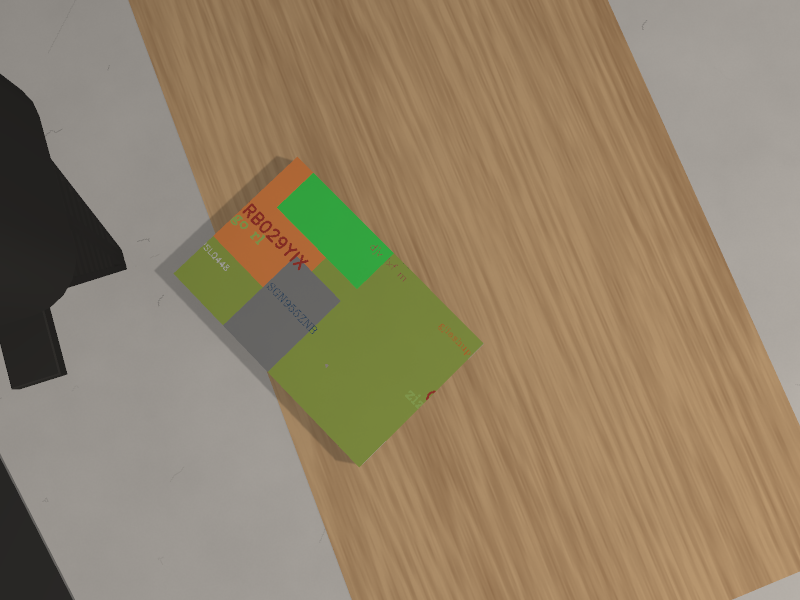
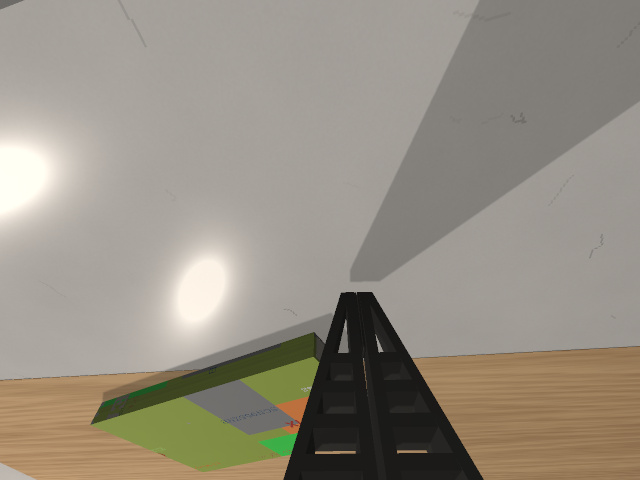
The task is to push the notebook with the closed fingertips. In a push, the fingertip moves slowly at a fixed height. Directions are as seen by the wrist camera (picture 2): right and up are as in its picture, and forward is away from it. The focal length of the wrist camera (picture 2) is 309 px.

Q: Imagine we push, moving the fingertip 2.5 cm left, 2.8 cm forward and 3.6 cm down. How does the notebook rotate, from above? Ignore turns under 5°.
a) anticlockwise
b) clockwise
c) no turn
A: c

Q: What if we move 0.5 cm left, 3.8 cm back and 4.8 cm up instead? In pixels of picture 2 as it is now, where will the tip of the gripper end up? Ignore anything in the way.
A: [353, 122]
